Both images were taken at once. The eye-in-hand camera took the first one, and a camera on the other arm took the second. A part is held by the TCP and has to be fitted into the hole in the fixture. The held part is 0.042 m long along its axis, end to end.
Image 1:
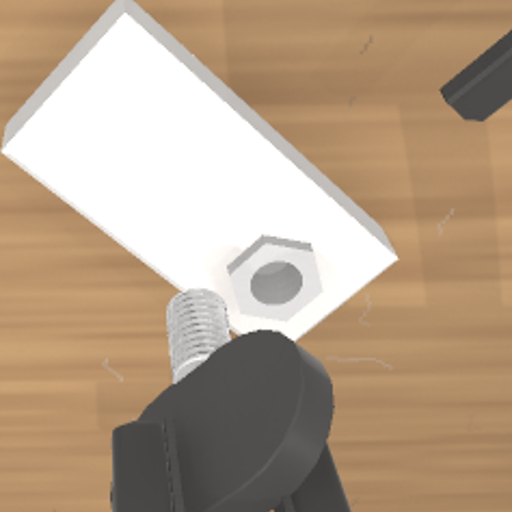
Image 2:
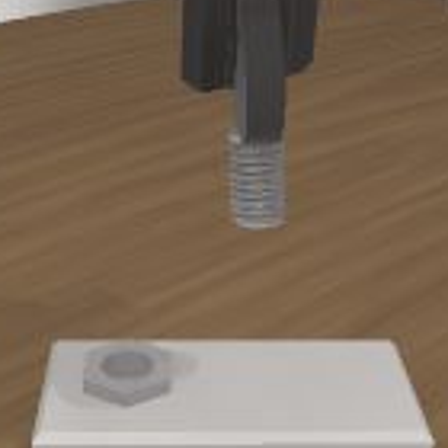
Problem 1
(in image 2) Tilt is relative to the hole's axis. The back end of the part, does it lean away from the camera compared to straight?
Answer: Yes
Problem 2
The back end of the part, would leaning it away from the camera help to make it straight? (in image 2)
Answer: No
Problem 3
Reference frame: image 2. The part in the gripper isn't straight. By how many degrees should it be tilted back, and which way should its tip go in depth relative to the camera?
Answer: 4°, tip away from the camera
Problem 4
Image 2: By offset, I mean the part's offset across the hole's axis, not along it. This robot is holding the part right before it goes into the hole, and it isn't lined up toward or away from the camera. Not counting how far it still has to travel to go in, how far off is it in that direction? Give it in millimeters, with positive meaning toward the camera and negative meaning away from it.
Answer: -3.0 mm
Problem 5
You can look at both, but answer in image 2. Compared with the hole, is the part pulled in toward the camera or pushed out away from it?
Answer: Pushed out
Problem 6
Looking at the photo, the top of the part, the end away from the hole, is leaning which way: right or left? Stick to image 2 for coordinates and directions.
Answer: left
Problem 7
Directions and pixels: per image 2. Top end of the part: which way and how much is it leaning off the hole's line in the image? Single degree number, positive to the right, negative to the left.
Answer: -3°
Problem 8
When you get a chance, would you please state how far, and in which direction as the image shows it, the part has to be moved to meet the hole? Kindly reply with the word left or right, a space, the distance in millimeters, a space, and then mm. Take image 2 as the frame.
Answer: left 24.4 mm
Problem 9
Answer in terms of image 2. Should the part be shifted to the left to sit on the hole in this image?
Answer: Yes
